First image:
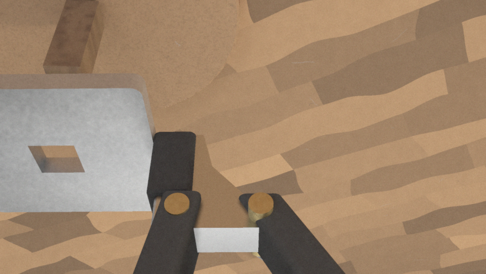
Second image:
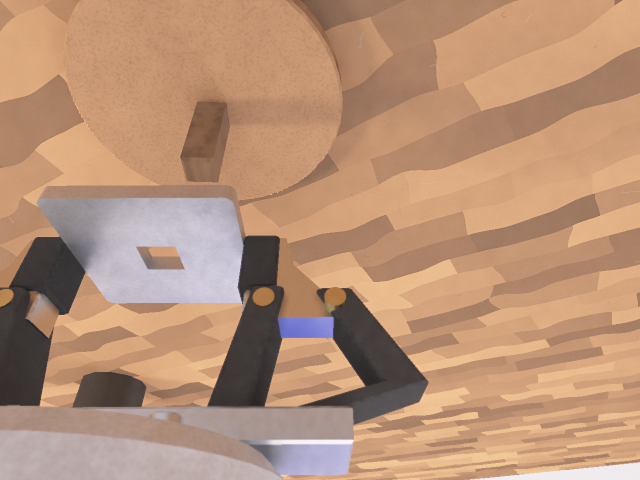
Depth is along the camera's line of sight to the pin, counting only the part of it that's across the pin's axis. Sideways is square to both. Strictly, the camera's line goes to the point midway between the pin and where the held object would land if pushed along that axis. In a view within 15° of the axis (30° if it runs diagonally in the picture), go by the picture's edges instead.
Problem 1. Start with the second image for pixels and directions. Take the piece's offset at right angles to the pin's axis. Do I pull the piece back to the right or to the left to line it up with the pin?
right
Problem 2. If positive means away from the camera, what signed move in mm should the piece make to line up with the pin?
-5.7 mm
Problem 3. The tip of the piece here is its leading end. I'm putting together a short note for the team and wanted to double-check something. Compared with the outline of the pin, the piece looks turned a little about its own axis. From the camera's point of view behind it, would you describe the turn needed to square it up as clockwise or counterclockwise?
Clockwise
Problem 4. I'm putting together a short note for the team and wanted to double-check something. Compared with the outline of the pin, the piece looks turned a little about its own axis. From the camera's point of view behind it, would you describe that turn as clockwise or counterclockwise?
Counterclockwise
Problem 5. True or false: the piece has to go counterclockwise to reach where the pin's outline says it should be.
False.
